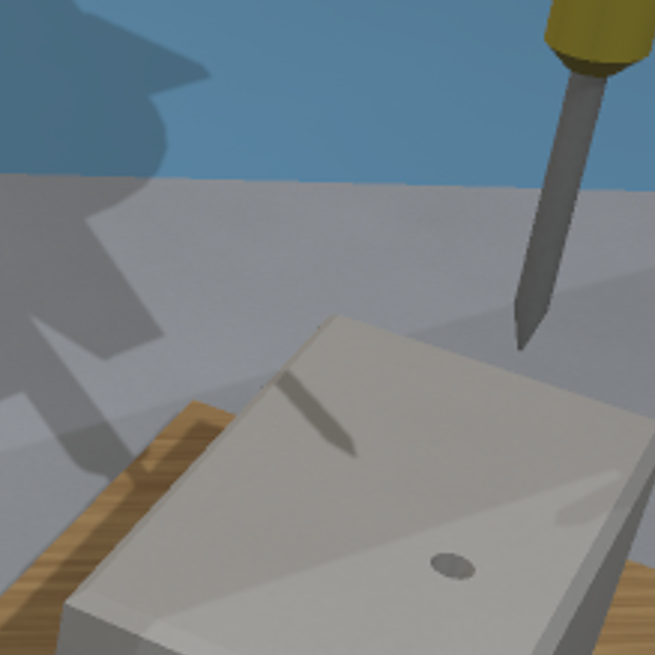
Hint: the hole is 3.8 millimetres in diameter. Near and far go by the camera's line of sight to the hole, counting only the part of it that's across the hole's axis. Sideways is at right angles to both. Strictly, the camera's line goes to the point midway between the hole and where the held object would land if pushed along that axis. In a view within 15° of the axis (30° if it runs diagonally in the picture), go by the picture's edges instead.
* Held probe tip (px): (520, 349)
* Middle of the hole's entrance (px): (452, 566)
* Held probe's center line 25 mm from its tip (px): (593, 56)
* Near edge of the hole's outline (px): (449, 577)
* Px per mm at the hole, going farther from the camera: 6.4
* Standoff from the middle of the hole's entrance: 23 mm
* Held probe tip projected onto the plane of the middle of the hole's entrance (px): (453, 571)
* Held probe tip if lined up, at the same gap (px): (519, 345)
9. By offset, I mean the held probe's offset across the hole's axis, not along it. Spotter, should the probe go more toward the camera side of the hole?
No
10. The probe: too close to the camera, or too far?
Too close
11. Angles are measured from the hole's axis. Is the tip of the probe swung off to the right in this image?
Yes.
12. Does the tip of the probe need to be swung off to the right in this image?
No.
